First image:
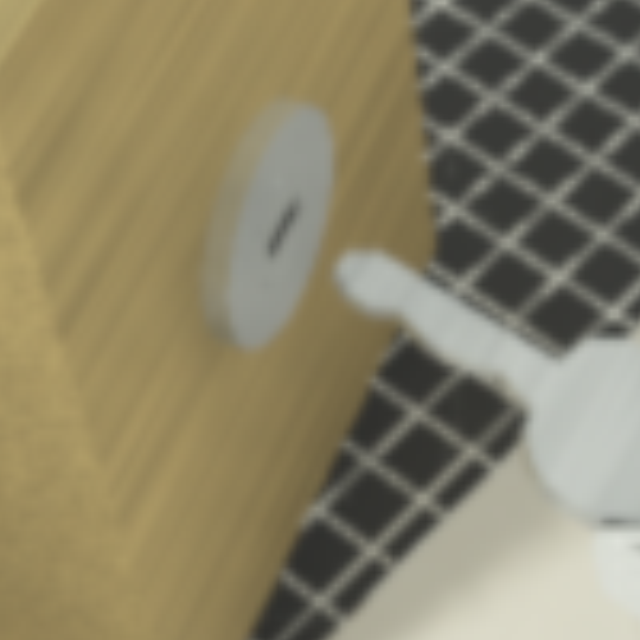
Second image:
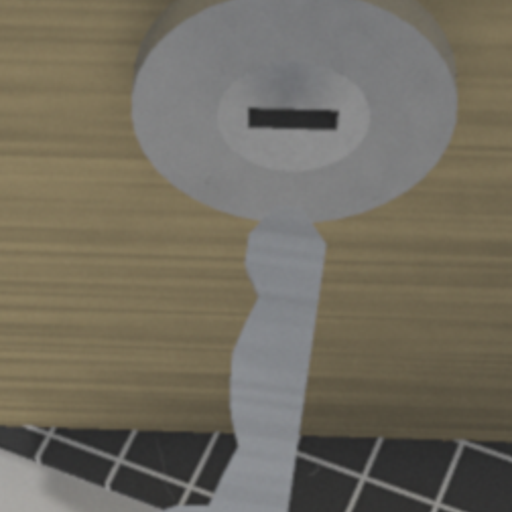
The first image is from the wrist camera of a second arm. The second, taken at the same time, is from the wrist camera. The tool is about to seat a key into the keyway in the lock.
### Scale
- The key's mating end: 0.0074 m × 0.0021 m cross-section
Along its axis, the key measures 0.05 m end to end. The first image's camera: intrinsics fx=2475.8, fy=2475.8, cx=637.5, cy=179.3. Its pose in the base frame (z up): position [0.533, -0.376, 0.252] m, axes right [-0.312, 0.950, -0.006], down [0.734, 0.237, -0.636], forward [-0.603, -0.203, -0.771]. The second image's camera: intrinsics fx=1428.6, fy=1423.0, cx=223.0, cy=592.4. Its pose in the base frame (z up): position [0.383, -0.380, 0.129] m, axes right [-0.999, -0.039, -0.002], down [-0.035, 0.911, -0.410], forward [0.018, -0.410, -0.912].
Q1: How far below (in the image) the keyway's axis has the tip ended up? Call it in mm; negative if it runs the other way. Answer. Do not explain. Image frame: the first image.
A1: 2.5
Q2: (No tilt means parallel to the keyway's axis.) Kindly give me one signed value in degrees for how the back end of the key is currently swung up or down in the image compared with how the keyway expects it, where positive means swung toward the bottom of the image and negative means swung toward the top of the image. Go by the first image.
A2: +17°
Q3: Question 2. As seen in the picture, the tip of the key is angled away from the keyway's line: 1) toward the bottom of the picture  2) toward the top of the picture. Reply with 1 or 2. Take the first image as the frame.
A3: 2
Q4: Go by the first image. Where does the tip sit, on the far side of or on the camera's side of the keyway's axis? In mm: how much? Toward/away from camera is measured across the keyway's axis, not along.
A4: Far side, 3.5 mm
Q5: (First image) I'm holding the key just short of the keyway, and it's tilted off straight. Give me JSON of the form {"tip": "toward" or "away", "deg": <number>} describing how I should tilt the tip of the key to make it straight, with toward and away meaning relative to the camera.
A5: {"tip": "away", "deg": 14}
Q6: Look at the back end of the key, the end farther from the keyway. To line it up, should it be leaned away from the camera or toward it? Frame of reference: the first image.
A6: Toward it
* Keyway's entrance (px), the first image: (282, 227)
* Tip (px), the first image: (339, 265)
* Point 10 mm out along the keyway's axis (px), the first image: (364, 249)
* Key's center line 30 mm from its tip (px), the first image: (562, 402)
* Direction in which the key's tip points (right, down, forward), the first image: [-0.85, -0.52, -0.01]
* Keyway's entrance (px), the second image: (293, 118)
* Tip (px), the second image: (288, 209)
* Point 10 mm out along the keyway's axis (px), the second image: (290, 209)
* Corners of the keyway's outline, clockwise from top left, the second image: (248, 107), (339, 109), (337, 130), (247, 127)
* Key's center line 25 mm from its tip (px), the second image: (248, 485)
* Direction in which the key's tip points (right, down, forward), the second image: [0.14, -0.99, 0.06]
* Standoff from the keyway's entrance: 6.5 mm
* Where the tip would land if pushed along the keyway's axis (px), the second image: (290, 152)
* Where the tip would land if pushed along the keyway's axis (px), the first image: (286, 251)
